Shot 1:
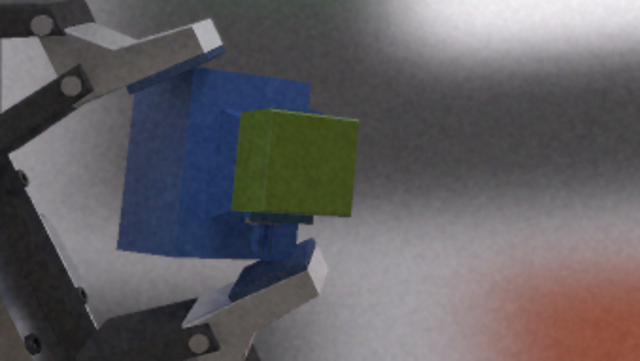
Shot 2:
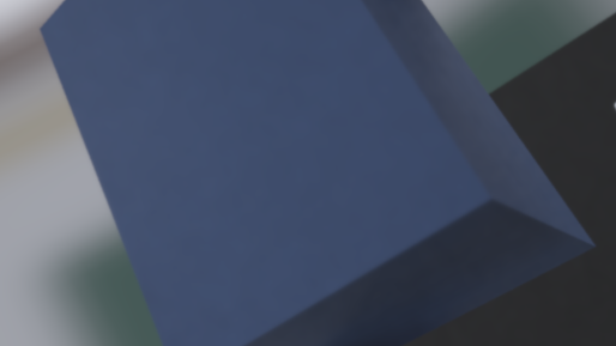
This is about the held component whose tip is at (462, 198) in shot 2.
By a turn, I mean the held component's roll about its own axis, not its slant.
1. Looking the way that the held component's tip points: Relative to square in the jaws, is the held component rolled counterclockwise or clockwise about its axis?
counterclockwise

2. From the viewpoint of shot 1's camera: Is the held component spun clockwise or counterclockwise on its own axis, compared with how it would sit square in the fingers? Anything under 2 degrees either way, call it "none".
clockwise
